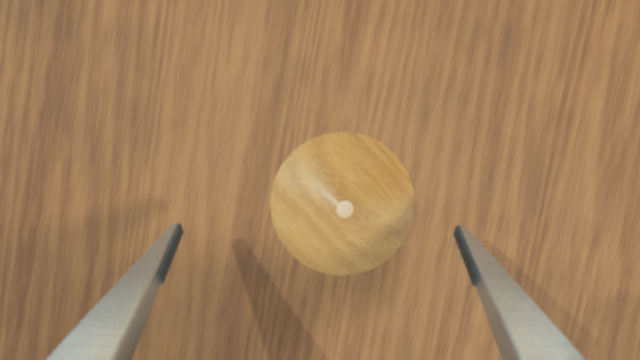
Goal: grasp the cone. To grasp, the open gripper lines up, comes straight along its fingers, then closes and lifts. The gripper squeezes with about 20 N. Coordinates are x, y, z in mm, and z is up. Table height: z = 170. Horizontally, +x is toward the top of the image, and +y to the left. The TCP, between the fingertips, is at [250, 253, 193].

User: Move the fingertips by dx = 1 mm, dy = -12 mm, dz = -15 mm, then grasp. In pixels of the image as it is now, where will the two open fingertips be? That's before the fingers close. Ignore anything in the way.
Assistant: [224, 219] and [469, 220]

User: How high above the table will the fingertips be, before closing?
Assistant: 8 mm

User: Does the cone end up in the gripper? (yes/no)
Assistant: no

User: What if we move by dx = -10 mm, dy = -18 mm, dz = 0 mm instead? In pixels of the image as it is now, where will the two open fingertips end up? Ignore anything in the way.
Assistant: [228, 252] and [499, 254]

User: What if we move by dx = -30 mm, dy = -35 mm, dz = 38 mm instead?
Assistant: [256, 354] and [619, 356]

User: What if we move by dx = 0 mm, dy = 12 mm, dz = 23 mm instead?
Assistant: [120, 240] and [443, 242]

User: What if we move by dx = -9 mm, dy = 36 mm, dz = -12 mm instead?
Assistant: [107, 244] and [358, 246]

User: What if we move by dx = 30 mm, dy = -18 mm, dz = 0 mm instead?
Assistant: [228, 150] and [503, 152]
